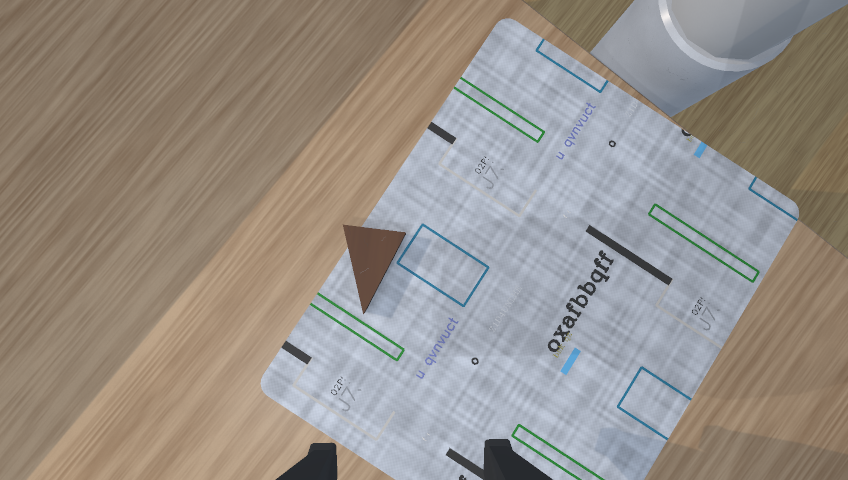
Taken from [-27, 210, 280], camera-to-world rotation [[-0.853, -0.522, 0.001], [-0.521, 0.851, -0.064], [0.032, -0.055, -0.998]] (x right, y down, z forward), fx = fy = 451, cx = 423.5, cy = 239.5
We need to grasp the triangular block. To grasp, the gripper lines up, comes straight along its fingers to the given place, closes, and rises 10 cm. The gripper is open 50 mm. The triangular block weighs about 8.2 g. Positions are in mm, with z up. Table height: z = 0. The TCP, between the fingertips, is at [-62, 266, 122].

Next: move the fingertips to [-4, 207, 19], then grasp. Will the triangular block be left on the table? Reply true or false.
true

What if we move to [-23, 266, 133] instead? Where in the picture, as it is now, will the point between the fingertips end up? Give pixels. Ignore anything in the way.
[306, 409]

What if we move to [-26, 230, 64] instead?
[386, 298]

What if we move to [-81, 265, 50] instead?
[443, 415]

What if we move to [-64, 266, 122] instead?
[417, 461]

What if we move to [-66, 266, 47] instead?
[418, 400]

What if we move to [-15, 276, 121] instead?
[279, 411]

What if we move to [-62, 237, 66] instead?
[443, 351]
